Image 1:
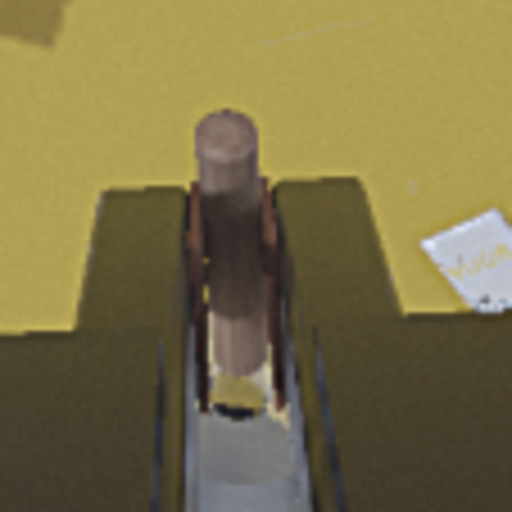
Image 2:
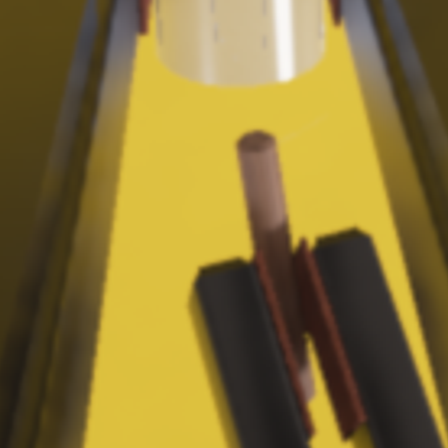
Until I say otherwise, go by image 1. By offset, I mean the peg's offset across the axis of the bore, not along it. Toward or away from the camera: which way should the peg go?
Away from the camera

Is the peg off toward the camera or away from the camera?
toward the camera

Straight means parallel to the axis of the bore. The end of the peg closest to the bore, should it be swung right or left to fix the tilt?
It should be swung left.

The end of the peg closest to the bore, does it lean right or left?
It leans right.

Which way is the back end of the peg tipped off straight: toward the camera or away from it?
The back end is tipped toward the camera.

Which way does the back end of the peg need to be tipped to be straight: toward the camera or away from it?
The back end needs to be tipped away from the camera.

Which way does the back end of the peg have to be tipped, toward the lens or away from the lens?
Away from the lens
